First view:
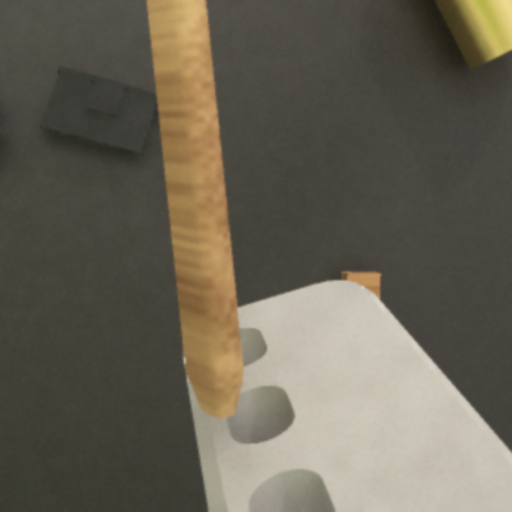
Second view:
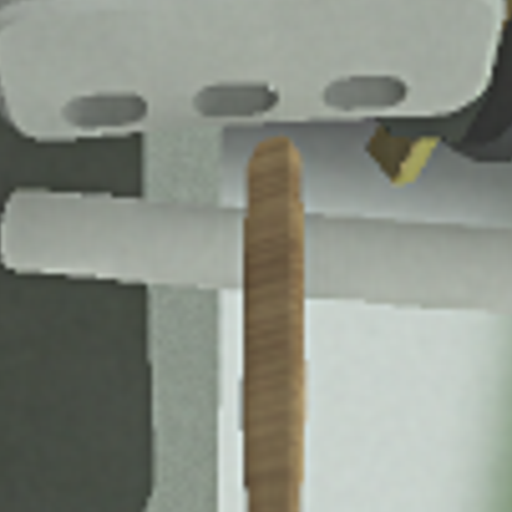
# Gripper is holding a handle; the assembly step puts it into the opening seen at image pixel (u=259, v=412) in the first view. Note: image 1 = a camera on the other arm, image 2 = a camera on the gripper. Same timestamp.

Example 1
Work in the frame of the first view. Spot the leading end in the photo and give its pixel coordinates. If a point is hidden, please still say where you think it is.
(218, 409)
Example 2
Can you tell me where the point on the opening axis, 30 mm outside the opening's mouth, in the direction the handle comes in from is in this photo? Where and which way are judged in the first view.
(207, 158)
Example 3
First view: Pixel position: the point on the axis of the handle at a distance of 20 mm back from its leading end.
(198, 220)
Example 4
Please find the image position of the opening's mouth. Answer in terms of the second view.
(235, 100)
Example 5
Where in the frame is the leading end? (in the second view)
(273, 143)
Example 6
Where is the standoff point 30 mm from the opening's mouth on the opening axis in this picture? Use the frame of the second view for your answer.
(251, 286)
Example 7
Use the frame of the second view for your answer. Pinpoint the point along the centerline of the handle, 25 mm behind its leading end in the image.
(273, 288)
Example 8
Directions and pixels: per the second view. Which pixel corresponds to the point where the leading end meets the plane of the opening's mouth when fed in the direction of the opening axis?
(270, 117)
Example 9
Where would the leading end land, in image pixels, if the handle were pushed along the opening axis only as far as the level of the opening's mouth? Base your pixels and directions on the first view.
(227, 449)
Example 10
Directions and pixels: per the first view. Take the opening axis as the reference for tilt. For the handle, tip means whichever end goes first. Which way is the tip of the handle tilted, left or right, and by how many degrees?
Left, 6 degrees
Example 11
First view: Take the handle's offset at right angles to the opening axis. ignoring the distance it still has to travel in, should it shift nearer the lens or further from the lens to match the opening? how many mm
further from the lens, 4.9 mm
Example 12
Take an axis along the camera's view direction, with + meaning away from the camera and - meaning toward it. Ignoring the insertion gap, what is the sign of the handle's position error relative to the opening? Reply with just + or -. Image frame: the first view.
-
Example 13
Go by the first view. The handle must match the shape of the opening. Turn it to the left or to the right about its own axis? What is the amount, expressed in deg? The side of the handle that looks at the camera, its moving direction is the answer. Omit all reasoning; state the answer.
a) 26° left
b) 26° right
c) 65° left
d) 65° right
a
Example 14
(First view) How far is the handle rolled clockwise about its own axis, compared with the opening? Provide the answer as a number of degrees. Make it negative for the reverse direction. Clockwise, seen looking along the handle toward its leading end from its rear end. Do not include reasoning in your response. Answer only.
-26
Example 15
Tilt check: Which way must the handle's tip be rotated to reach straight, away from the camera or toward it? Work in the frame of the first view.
The tip must be rotated 5° away from the camera.
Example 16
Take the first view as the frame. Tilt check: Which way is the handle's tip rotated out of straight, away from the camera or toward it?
The tip is rotated 5° toward the camera.
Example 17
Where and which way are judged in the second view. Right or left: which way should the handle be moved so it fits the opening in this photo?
left
